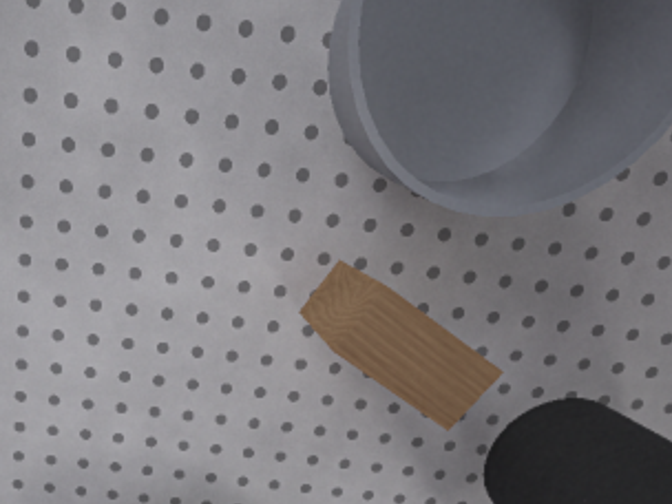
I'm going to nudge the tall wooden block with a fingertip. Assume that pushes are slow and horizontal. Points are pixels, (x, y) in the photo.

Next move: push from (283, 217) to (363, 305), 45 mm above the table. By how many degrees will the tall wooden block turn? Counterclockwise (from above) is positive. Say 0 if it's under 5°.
0
